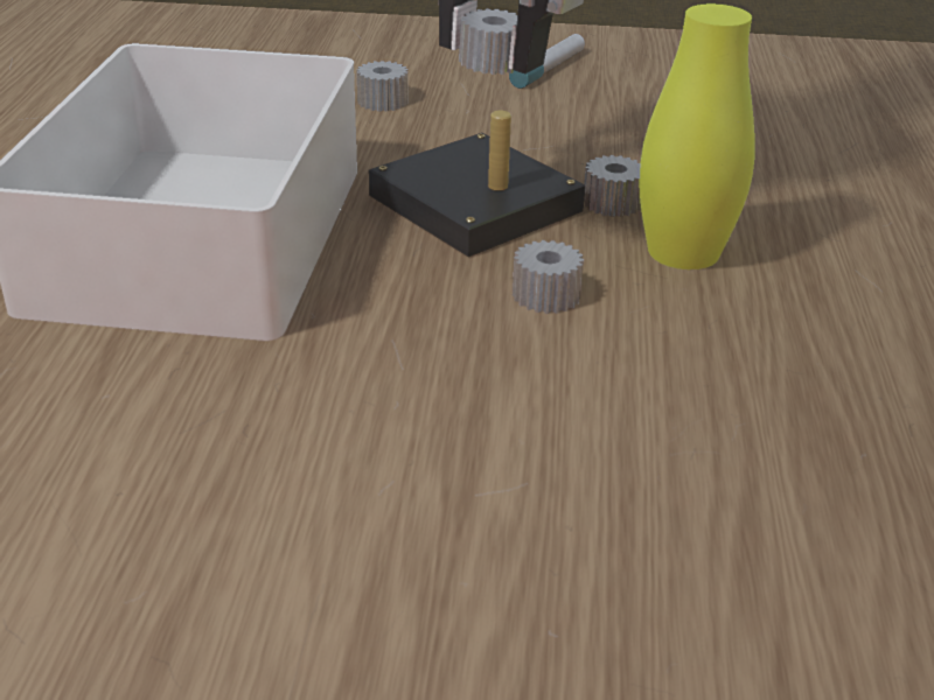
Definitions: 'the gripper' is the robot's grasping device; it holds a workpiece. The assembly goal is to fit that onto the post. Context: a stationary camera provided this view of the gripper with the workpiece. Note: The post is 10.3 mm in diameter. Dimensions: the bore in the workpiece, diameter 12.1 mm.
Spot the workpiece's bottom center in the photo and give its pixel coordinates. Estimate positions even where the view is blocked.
(491,61)
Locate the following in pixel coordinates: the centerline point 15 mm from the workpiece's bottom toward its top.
(493,32)
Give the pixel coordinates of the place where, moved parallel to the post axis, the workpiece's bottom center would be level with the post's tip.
(489,109)
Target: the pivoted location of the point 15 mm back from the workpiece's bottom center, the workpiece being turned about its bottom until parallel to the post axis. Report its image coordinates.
(492,32)
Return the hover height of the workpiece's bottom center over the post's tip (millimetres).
25.1
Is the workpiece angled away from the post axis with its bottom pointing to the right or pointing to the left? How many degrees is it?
2.5° left
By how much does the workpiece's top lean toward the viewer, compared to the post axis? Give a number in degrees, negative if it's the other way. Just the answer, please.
1.3
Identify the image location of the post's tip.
(501,113)
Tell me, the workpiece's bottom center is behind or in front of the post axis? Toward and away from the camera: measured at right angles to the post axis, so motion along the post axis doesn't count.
behind
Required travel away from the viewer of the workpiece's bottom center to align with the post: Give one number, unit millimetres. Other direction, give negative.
-4.9
